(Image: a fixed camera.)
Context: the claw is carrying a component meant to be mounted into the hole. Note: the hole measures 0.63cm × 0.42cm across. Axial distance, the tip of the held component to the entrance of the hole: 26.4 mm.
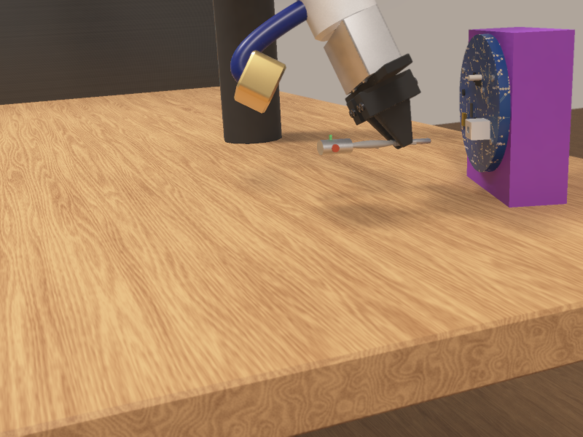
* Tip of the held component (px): (429, 140)
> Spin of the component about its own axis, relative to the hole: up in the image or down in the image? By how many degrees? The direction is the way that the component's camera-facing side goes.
Hard to tell from this view: probably between 48° up and 8° down. A closer look or another angle would help.
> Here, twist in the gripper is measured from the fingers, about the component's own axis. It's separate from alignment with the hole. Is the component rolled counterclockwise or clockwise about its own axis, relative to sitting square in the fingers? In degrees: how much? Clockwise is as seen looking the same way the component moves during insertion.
Unclear from this view: somewhere between 31° clockwise and 26° counterclockwise. A closer look or another angle would help.
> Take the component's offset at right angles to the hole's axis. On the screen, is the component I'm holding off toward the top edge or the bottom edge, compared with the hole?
bottom
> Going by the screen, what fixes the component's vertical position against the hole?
Bring it higher
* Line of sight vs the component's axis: 64°
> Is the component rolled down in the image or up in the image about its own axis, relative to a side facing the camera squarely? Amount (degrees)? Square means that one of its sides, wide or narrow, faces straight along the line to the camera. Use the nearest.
Unclear from this view: somewhere between 7° up and 49° down. A closer look or another angle would help.
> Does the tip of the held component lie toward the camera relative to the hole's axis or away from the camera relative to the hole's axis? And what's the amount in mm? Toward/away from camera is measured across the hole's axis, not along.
Can't tell exactly from this view: probably between 3.0 mm toward and 7.0 mm away. I'd look again from closer, or from another side.
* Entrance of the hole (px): (468, 129)
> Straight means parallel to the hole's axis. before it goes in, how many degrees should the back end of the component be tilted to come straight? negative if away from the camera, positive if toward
-13°
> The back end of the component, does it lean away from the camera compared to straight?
No
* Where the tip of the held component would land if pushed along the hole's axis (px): (467, 138)
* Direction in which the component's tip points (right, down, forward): [0.96, -0.08, 0.26]
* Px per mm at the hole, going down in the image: 1.5
